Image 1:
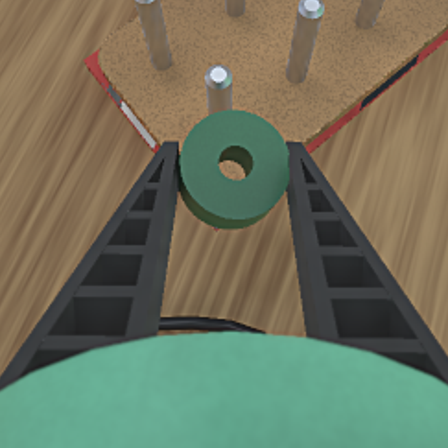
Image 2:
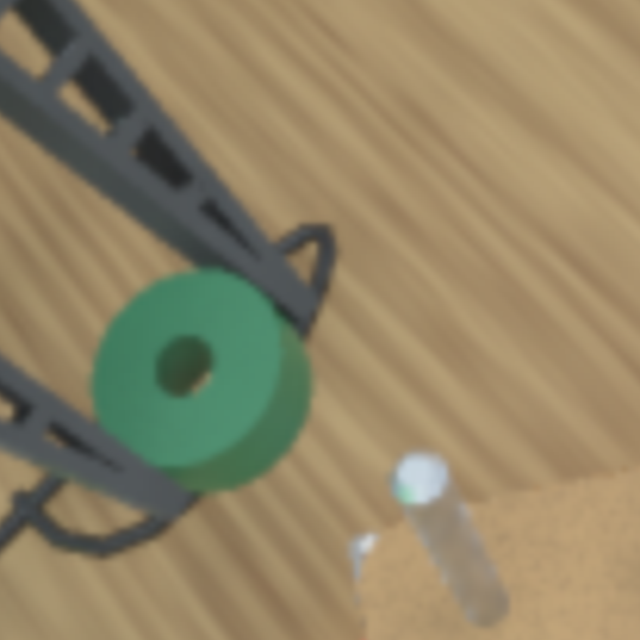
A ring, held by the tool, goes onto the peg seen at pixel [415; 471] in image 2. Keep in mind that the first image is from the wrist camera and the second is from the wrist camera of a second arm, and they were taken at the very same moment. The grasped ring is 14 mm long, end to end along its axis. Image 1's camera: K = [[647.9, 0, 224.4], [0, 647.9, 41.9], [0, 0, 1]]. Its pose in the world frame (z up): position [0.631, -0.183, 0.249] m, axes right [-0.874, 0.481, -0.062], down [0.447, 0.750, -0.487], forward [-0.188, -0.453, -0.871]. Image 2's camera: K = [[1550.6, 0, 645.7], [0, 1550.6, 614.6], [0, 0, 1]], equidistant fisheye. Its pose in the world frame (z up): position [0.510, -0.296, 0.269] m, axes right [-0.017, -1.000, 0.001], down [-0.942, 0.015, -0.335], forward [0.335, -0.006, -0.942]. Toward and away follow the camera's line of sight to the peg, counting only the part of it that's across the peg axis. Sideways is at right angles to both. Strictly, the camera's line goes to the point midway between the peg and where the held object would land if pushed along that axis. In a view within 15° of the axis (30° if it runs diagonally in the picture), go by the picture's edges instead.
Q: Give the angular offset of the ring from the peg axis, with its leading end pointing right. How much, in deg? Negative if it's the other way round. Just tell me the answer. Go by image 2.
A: +6
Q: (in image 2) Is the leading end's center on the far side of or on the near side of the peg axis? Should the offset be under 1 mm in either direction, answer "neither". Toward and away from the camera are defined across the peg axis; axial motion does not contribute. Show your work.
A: Image 2: leading end at x=220, y=398, peg at x=415, y=471
Image 1: leading end at x=229, y=176, peg at x=218, y=74
Let g be the gap along the axis, d the offset away from image 2's camera, and s the offset to the right in image 2
s ≈ -17.6 mm
In image 2 it looks 23.1 mm out along the axis: 0.46 g + 0.88 d + 0.08 s = 23.1
In image 1 it looks -28.3 mm out along the axis: 0.38 g - 0.79 d + 0.47 s = -28.3
Solving: g = 2.5 mm, d = 26.5 mm
Final answer: far side
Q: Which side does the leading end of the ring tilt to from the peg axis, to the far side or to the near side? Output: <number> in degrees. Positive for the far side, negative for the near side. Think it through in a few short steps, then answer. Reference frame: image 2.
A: If it were straight, the ring would be seen about 34° from end-on
It's seen about 30° from end-on
Its tail end leans 34 - 30 = 4° to the near side, so its leading end points to the far side
Final answer: +4
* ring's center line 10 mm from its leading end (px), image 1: x=233, y=166
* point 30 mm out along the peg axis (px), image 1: x=216, y=30
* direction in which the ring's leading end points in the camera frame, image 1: [-0.12, 0.45, 0.89]
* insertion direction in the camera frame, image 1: [0.01, 0.43, 0.90]
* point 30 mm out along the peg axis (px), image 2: x=362, y=372
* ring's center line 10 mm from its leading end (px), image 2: x=194, y=375
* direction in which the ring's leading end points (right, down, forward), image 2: [0.12, 0.19, 0.97]
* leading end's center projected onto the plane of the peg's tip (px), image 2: x=226, y=405
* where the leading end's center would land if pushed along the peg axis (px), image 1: x=229, y=178
